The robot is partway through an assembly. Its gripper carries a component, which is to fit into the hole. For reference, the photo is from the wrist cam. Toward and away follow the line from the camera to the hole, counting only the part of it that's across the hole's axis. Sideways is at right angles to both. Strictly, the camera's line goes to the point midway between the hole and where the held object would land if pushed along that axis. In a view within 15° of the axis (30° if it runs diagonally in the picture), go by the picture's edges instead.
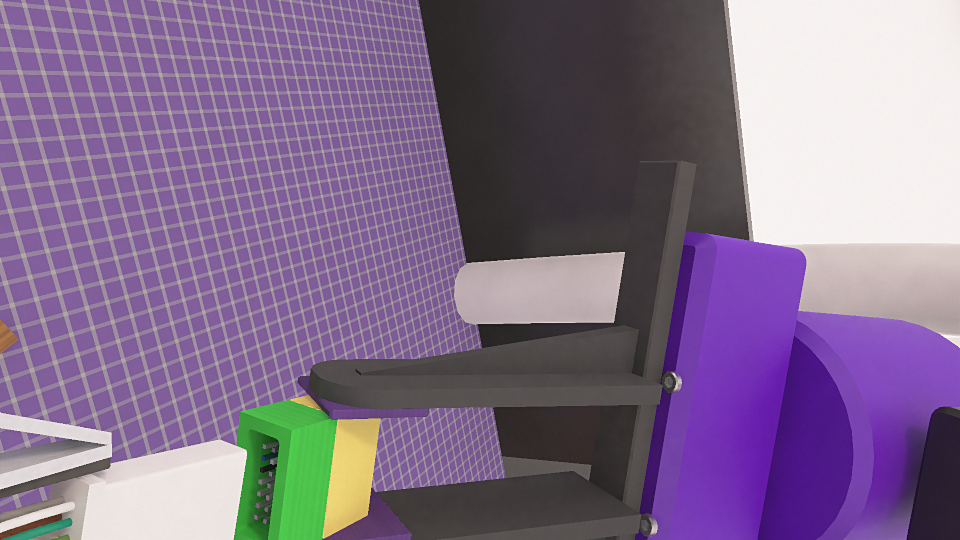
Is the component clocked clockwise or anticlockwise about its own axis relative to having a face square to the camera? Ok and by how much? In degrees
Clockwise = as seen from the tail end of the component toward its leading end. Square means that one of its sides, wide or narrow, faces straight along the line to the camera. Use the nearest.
clockwise, 30 degrees
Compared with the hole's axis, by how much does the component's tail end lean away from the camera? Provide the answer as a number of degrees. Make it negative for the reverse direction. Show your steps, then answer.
If it were straight, the component would be seen about 51° from end-on
It's seen about 49° from end-on
Its tail end leans 51 - 49 = 2° nearer to the camera, so its leading end points further from the camera
Final answer: -2
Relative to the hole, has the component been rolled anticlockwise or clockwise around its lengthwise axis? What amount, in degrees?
0 degrees
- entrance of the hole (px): (257, 486)
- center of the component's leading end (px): (225, 498)
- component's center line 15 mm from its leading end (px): (135, 527)
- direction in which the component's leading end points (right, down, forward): [0.45, 0.05, 0.89]
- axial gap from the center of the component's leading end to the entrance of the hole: 6.4 mm
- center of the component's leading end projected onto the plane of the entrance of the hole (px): (257, 486)
